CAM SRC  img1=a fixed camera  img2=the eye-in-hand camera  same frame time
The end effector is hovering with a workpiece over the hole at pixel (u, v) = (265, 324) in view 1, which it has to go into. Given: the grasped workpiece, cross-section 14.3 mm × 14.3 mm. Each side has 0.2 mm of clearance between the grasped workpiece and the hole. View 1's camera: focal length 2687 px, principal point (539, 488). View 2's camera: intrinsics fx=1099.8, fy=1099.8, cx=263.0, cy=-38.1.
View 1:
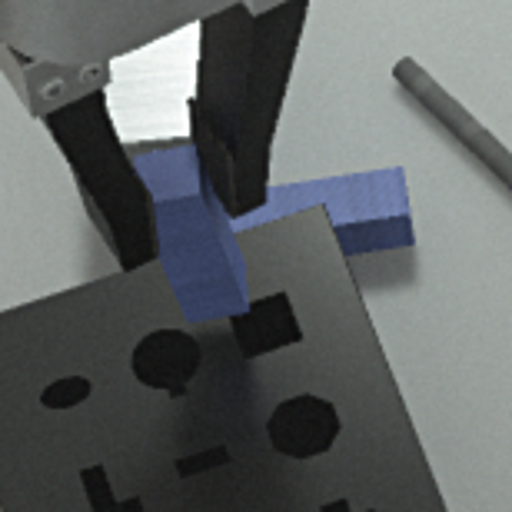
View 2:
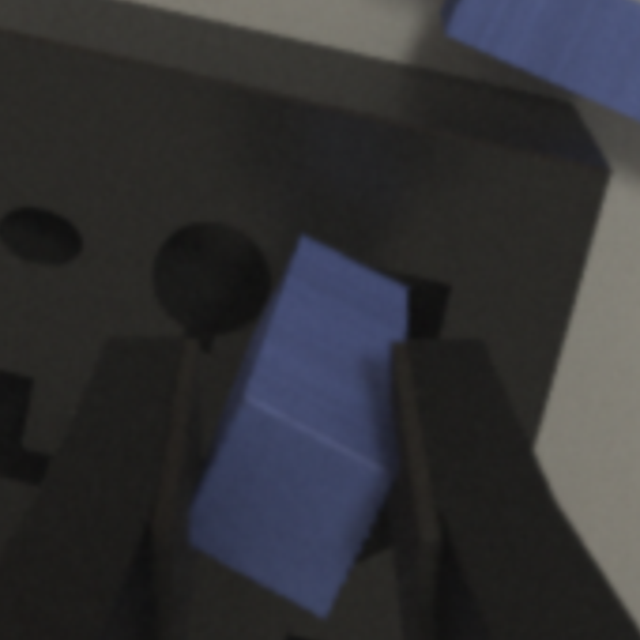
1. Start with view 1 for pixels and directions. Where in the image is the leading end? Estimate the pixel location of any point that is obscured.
(217, 293)
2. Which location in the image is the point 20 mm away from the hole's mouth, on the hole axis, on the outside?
(252, 279)
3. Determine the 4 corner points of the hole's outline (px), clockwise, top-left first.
(226, 310), (285, 290), (304, 339), (244, 360)
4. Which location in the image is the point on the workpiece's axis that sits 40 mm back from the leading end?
(172, 187)
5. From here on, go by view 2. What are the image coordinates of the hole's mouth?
(386, 321)
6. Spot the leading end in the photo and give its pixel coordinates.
(329, 310)
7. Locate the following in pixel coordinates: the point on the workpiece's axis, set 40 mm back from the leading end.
(291, 479)
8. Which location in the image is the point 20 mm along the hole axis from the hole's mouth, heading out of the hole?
(387, 404)
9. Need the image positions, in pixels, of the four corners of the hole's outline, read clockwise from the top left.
(344, 259), (452, 285), (427, 383), (321, 357)
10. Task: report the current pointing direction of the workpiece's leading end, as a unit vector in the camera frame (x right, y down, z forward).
[0.15, -0.06, 0.99]
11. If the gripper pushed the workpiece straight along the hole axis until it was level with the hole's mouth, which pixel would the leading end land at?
(333, 271)
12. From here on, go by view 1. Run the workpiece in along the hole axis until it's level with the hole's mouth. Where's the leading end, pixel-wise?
(224, 318)
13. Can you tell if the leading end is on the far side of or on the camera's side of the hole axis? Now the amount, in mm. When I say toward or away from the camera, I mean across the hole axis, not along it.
Far side, 4.6 mm
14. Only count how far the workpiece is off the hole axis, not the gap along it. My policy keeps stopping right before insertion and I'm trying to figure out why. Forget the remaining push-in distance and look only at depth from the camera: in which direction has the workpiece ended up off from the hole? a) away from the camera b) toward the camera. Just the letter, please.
a
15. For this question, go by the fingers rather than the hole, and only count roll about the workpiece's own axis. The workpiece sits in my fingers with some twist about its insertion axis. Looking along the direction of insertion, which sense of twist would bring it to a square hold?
Counterclockwise
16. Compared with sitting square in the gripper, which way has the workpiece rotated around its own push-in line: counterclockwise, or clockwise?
It has rotated clockwise, by 26 degrees.
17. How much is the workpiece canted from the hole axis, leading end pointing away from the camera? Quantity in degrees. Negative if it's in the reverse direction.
-5
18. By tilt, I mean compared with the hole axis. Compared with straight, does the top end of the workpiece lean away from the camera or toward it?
away
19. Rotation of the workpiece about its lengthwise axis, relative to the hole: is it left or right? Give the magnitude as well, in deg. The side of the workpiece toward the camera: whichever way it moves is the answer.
Left, 13°
